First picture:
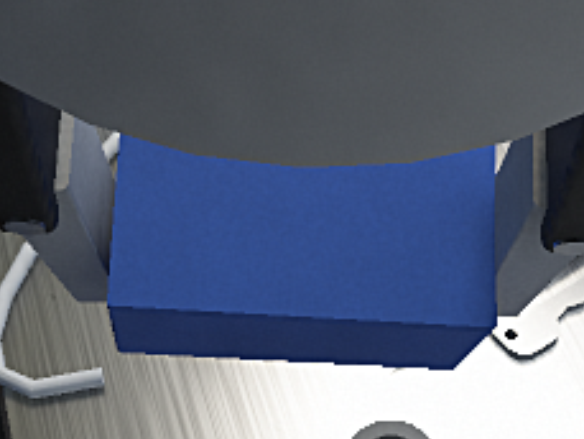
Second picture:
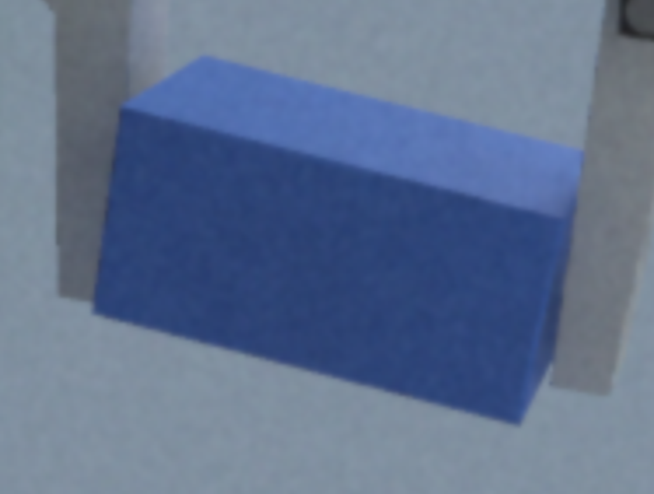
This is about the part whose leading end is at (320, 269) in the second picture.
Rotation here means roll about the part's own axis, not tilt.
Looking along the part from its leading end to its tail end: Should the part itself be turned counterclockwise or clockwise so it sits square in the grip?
counterclockwise
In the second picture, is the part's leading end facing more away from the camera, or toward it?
toward
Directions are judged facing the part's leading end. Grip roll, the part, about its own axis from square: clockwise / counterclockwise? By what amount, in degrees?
5° clockwise
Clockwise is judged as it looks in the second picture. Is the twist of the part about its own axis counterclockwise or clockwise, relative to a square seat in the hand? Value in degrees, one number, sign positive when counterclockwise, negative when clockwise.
-5
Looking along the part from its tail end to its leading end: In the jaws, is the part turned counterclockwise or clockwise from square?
counterclockwise
